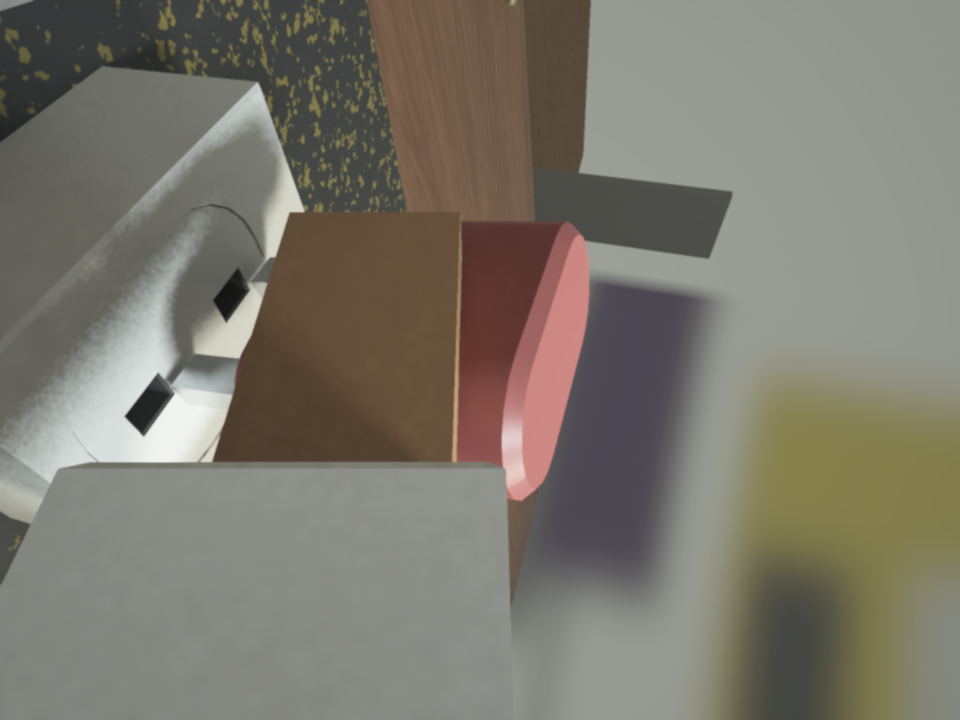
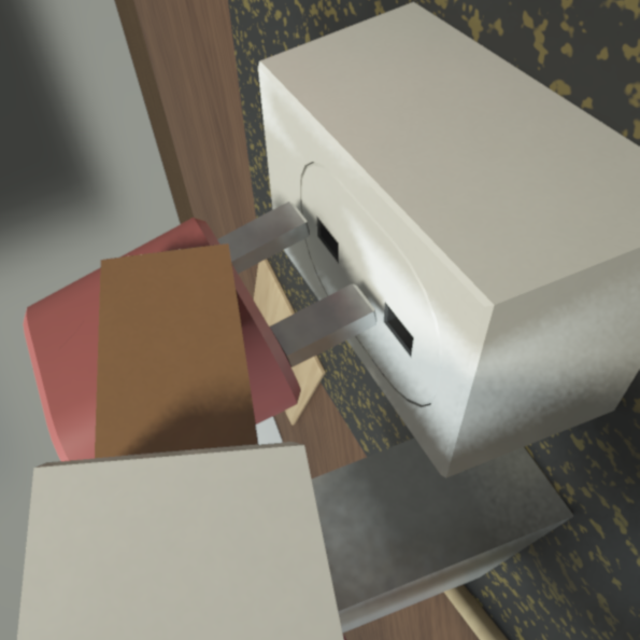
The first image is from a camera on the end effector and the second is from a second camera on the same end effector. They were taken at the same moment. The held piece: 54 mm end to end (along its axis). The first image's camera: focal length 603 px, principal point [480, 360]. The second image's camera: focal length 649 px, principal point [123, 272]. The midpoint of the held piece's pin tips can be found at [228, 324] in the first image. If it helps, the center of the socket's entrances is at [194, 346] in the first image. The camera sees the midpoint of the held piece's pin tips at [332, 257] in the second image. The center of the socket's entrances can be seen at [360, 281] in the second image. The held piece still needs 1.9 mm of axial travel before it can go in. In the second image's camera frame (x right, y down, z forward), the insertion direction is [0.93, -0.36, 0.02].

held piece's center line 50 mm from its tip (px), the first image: [533, 350]
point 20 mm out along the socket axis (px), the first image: [312, 371]
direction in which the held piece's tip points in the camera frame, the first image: [-0.93, -0.09, 0.35]
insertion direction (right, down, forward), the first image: [-0.96, -0.19, 0.22]
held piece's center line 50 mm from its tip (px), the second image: [77, 390]
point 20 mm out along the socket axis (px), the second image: [248, 325]
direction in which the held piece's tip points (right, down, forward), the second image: [0.88, -0.47, -0.10]
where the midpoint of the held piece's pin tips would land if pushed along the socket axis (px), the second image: [342, 253]
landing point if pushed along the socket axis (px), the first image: [218, 322]

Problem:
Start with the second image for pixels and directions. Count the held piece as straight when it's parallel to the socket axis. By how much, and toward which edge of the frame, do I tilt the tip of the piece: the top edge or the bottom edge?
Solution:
6° toward the bottom edge

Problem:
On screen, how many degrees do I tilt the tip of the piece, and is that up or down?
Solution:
6°, down

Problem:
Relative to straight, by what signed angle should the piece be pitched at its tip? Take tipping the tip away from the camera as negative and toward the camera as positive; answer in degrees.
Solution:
-8°

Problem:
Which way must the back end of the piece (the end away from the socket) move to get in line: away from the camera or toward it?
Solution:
Toward it

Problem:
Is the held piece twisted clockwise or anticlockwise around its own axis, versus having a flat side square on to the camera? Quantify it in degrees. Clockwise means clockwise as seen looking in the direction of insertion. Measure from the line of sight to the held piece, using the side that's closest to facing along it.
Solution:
anticlockwise, 36°

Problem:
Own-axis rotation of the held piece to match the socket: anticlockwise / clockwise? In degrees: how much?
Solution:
anticlockwise, 1°

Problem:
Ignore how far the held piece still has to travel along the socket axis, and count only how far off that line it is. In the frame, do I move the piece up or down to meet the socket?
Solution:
down

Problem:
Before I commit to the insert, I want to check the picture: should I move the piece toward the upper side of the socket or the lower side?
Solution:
Move it toward the lower side in the picture.

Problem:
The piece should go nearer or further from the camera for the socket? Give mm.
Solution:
Nearer, 2.6 mm.

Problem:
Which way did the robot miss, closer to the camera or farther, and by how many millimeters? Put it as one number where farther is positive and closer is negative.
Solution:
+2.6 mm
